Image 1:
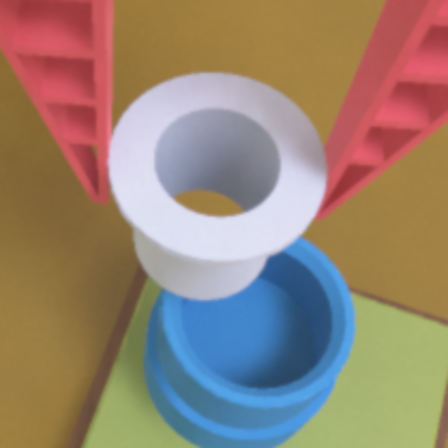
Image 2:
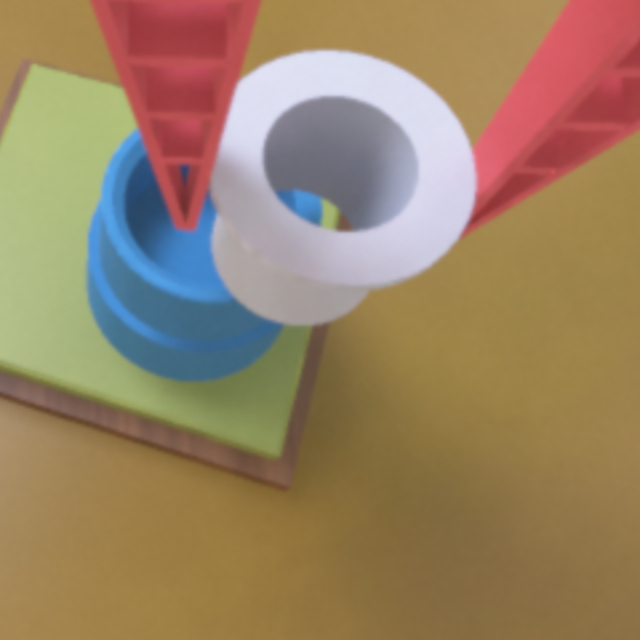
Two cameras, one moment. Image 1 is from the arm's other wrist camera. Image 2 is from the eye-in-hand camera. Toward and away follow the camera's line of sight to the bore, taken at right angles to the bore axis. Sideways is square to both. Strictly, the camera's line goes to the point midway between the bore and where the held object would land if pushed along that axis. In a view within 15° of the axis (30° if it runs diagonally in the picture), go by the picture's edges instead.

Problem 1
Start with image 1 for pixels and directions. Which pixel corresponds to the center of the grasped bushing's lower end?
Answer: (201, 236)
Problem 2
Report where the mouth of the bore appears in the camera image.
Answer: (258, 310)
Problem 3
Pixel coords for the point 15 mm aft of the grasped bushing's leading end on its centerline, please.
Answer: (209, 199)
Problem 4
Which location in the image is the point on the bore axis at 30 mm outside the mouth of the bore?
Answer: (289, 245)
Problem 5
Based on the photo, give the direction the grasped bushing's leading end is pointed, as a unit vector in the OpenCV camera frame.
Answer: [0.01, 0.47, 0.89]
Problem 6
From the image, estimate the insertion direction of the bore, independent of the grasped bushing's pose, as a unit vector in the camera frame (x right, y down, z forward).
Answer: [0.00, 0.46, 0.89]
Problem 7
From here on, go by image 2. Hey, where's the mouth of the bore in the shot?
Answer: (211, 199)
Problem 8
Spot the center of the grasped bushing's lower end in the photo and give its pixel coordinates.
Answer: (294, 247)
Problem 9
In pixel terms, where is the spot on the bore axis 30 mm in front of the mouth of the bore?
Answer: (237, 103)
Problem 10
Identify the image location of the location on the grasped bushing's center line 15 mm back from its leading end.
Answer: (316, 205)
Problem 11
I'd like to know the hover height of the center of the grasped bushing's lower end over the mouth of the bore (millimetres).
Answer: 7
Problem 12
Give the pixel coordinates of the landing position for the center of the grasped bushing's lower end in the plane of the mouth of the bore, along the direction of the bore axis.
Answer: (286, 264)
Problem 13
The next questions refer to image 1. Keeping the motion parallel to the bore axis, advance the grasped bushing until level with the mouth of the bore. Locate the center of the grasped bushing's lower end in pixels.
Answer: (198, 250)
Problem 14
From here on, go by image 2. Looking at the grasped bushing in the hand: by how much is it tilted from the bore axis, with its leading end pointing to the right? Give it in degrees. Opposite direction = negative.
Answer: -1
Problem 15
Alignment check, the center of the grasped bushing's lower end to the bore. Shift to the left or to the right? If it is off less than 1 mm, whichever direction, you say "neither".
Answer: Left
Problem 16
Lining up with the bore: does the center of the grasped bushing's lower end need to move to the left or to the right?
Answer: Left
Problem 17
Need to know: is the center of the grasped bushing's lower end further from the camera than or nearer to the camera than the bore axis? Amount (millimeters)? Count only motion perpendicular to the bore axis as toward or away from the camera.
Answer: 7 mm nearer
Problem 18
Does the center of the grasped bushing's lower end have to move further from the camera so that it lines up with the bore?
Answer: Yes
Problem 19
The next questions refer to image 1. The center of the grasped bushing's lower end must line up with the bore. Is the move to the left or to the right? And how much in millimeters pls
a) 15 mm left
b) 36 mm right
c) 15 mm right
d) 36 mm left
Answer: c
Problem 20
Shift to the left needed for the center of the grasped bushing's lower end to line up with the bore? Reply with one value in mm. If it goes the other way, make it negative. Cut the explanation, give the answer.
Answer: -15
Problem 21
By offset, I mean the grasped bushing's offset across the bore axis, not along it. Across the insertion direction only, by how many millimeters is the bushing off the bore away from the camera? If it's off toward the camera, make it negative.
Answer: +8 mm
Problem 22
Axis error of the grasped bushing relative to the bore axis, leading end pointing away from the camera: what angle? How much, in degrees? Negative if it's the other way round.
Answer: 0
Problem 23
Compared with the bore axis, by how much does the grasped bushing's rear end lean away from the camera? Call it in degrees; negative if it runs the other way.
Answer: 0
